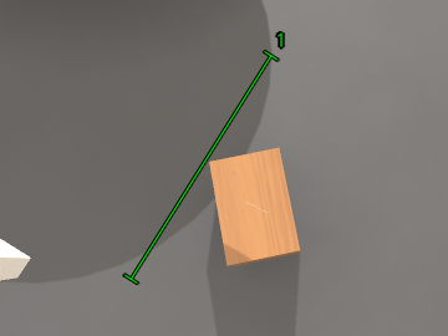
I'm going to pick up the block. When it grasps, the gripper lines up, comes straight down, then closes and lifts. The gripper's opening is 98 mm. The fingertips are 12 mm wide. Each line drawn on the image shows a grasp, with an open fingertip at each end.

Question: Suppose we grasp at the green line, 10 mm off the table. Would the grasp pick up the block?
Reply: No
